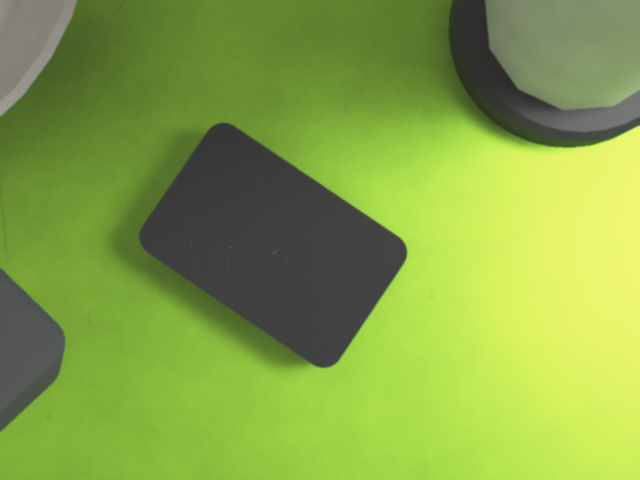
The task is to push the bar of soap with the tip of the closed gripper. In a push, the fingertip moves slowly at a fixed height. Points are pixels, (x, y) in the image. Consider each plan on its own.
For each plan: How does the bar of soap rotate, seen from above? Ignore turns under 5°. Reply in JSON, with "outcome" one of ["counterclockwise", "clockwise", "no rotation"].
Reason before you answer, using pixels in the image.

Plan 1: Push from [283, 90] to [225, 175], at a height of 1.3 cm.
Center of mass: [274, 246]
Looking along the push, its line passes 2.9 cm right of the center of mass.
Pushing on the right turns it counterclockwise.
Answer: {"outcome": "counterclockwise"}

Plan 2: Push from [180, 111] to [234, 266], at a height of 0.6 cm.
Center of mass: [274, 246]
Looking along the push, its line passes 1.7 cm right of the center of mass.
Pushing on the right turns it counterclockwise.
Answer: {"outcome": "counterclockwise"}

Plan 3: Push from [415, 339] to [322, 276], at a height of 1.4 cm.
Center of mass: [274, 246]
The line of the push goes through the center of mass.
That leaves almost no lever to turn it.
Answer: {"outcome": "no rotation"}

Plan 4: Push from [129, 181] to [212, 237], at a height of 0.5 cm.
Center of mass: [274, 246]
Looking along the push, its line passes 1.0 cm right of the center of mass.
Pushing on the right turns it counterclockwise.
Answer: {"outcome": "counterclockwise"}

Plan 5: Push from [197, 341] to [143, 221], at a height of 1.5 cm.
Center of mass: [274, 246]
Looking along the push, its line passes 3.9 cm left of the center of mass.
Pushing on the left turns it clockwise.
Answer: {"outcome": "clockwise"}

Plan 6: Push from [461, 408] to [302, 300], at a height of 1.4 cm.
Center of mass: [274, 246]
Looking along the push, its line passes 1.1 cm left of the center of mass.
Pushing on the left turns it clockwise.
Answer: {"outcome": "clockwise"}

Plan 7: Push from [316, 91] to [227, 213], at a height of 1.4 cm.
Center of mass: [274, 246]
Looking along the push, its line passes 2.1 cm right of the center of mass.
Pushing on the right turns it counterclockwise.
Answer: {"outcome": "counterclockwise"}
